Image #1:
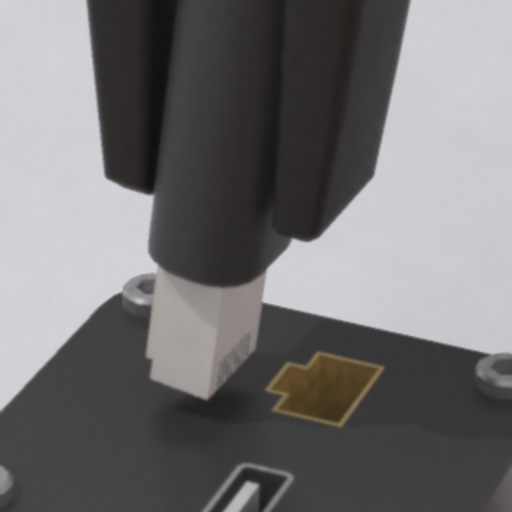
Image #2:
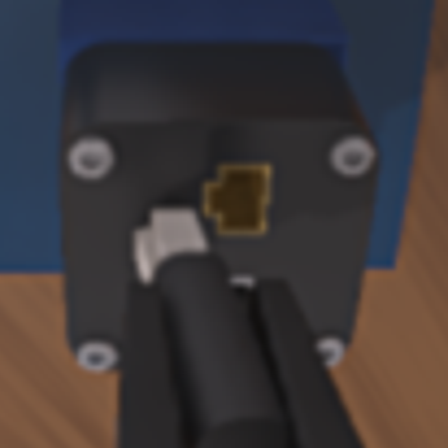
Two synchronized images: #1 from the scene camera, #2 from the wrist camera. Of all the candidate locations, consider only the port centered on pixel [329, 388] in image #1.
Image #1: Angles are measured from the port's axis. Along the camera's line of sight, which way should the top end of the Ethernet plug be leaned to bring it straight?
Away from the camera
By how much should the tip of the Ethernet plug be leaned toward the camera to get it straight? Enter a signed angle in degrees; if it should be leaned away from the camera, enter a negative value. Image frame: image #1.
2°
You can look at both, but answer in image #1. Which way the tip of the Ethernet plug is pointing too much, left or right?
It points too much to the left.
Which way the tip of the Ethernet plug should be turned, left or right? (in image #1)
It should be turned to the right.
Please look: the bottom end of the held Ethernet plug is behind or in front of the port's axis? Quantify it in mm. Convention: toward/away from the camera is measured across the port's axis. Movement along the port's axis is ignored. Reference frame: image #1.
0.6 mm in front
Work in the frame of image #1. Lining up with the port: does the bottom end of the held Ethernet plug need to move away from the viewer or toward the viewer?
Away
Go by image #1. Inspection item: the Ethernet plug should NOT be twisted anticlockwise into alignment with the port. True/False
False
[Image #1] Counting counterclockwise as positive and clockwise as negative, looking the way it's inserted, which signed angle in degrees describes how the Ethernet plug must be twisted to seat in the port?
2°
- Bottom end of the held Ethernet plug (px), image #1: (203, 365)
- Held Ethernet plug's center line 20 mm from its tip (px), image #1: (225, 206)
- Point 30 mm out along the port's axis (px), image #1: (334, 143)
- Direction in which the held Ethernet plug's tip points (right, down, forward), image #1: [-0.22, 0.82, 0.54]
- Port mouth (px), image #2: (242, 199)
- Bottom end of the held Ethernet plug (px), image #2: (170, 240)
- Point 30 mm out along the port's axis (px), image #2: (266, 312)
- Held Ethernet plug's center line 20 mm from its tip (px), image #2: (193, 313)
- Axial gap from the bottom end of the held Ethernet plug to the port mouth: 3.3 mm
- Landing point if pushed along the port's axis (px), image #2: (168, 229)
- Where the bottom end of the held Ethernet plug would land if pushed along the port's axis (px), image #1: (203, 391)
